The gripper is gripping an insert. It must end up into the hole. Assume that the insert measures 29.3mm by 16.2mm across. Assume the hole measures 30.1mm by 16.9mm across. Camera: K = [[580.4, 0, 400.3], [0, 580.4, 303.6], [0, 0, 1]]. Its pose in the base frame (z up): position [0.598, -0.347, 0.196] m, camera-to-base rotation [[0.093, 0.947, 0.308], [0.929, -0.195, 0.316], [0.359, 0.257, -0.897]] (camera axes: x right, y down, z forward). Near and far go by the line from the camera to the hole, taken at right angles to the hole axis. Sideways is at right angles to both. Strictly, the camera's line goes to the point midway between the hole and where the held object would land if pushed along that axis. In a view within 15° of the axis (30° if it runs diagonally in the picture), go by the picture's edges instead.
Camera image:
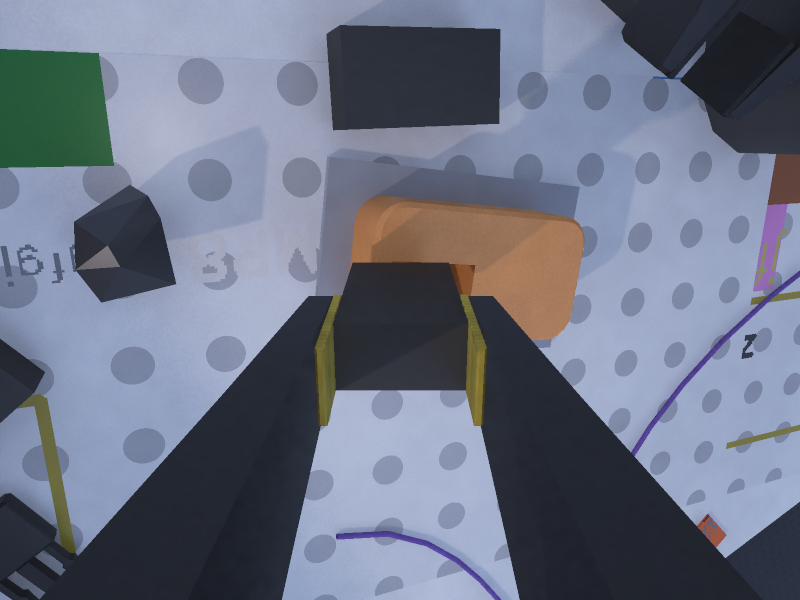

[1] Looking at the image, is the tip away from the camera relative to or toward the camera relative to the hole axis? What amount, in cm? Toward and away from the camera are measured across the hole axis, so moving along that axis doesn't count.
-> Toward, 1.28 cm
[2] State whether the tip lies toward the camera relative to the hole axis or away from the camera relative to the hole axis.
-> Toward
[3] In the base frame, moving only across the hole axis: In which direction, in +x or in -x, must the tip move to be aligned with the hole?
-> +x
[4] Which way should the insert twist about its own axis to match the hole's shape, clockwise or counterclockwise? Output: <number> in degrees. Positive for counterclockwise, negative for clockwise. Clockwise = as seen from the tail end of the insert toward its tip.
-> -8
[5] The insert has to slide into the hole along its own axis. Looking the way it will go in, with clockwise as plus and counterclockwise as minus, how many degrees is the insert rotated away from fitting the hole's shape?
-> -8°
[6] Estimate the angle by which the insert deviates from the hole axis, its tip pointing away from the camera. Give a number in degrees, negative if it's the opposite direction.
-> 16
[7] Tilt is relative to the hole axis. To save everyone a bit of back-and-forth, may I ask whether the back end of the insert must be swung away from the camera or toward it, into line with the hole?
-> Away
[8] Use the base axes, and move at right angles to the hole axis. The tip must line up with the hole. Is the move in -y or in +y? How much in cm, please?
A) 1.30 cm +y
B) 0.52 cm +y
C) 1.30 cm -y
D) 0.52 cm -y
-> A
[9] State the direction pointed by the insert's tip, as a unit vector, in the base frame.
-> [0.00, 0.36, -0.93]
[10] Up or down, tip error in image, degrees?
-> Up 13°
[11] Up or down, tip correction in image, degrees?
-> Down 13°
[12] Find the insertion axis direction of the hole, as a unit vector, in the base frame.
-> [0.00, 0.00, -1.00]
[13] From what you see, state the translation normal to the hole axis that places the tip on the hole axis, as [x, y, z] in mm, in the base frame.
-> [4.3, 13.0, 0.0]
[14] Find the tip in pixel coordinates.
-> [400, 287]
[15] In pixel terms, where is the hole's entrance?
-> [431, 288]
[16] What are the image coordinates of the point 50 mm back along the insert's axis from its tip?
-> [400, 351]
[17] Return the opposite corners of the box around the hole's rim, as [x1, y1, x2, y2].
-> [385, 260, 475, 313]
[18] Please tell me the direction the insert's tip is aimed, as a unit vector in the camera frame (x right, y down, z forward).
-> [0.00, -0.31, 0.95]
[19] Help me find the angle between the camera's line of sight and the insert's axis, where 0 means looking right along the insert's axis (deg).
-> 17 degrees
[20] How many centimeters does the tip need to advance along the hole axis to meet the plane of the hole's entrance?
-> 0.66 cm
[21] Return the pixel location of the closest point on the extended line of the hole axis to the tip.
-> [439, 293]
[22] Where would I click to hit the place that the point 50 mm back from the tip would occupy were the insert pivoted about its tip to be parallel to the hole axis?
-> [478, 337]
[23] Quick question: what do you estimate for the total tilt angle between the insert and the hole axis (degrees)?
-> 21 degrees
